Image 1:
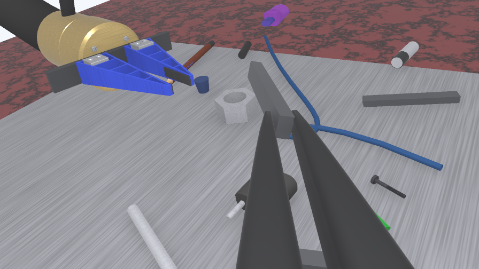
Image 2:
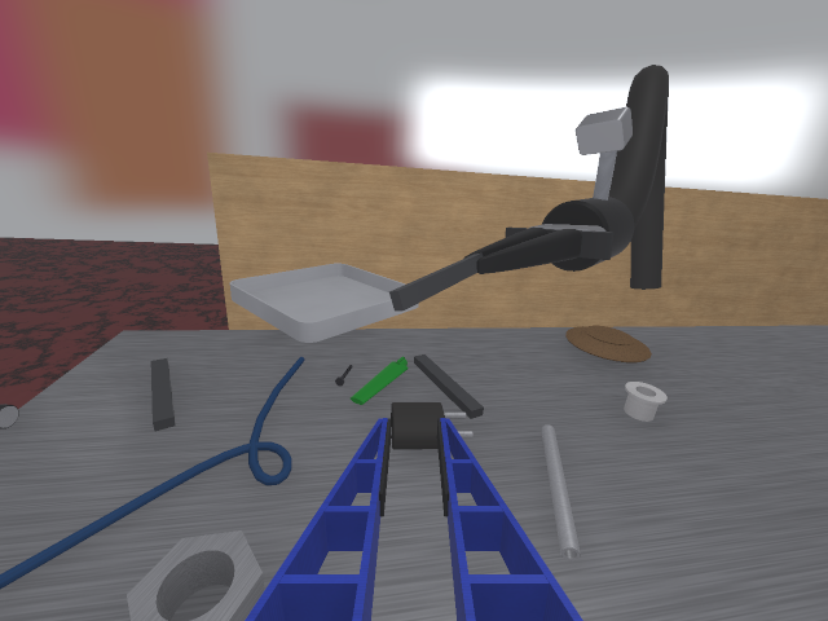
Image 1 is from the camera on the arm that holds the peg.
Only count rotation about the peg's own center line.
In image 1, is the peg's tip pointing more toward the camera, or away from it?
Away

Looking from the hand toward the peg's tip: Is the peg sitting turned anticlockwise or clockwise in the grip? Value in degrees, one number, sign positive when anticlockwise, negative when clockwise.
-13
